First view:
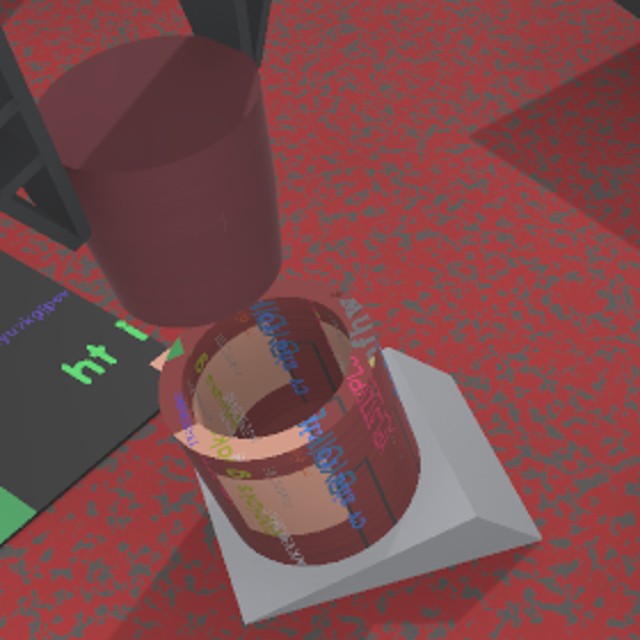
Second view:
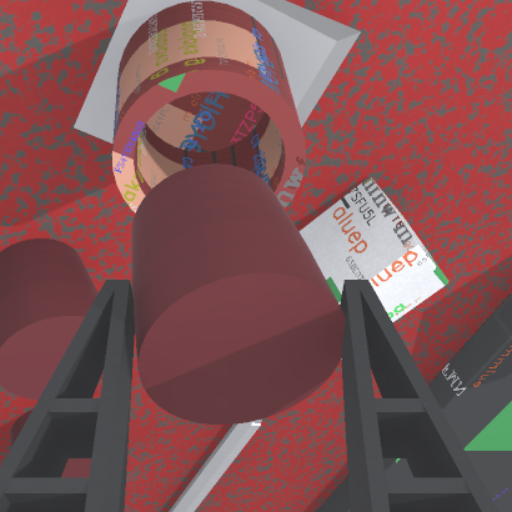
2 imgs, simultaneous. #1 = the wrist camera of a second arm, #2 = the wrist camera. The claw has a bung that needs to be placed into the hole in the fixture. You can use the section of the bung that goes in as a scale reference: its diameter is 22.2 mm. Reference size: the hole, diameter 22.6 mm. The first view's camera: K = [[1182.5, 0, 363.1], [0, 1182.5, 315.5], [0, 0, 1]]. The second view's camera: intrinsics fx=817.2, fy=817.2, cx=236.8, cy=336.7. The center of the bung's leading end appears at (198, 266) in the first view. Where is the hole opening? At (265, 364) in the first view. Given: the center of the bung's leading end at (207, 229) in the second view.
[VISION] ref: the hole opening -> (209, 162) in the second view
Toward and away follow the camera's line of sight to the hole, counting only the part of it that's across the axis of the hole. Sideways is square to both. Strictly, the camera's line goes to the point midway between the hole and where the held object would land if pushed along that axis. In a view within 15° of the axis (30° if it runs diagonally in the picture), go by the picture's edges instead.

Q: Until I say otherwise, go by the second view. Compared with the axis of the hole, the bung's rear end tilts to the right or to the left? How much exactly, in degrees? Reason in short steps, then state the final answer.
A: Leading end at (207, 229)
20 mm back along its center line: (238, 335)
If it were straight, that would be at (216, 331)
The difference has a component of 22.2 px to the right
At about 8.88 px/mm, that's 22.2 / 8.88 = 2.5 mm
Its rear end leans asin(2.5 / 20) = 7° that way, so its leading end points to the left
=> 7 degrees right
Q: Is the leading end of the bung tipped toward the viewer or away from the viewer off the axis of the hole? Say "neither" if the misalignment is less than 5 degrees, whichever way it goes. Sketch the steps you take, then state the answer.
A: If it were straight, the bung would be seen about 35° from end-on
It's seen about 38° from end-on
Its rear end leans 38 - 35 = 3° away from the viewer, so its leading end points toward the viewer
=> neither
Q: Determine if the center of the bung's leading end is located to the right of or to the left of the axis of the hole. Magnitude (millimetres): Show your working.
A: Leading end at (207, 229), hole at (209, 162)
Gap along the axis ≈ 19.1 mm
Pushed straight in, it lands at (200, 155)
Its miss has a component of 8.3 px to the left
Scale that way ≈ 6.76 px/mm
Offset = 8.3 / 6.76 = 1.2 mm
=> 1.2 mm left
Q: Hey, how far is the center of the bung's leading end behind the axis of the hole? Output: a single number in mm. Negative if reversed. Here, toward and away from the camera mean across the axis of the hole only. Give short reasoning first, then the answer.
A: The second view: leading end at (207, 229), hole at (209, 162)
The first view: leading end at (198, 266), hole at (265, 364)
Let g be the gap along the axis, d the offset away from the second view's camera, and s the offset to the right in the second view
s ≈ -1.2 mm
In the second view it looks 8.4 mm out along the axis: 0.5 g + 0.86 d + 0.01 s = 8.4
In the first view it looks 13.6 mm out along the axis: 0.68 g - 0.65 d + 0.34 s = 13.6
Solving: g = 19.3 mm, d = -1.4 mm
=> -1.4
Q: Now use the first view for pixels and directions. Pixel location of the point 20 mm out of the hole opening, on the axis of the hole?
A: (211, 258)
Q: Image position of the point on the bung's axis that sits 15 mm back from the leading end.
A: (165, 163)
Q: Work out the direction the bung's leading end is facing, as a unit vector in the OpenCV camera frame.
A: [0.13, 0.70, 0.70]
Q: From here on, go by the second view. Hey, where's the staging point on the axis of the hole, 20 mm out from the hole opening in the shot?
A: (217, 241)
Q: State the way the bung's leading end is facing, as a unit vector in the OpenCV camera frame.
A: [-0.20, -0.69, 0.69]
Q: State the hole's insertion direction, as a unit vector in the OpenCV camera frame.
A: [-0.08, -0.67, 0.74]
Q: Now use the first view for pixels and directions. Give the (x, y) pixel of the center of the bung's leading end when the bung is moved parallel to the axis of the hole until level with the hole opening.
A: (251, 367)
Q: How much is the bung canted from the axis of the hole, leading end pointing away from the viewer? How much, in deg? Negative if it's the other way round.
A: -1
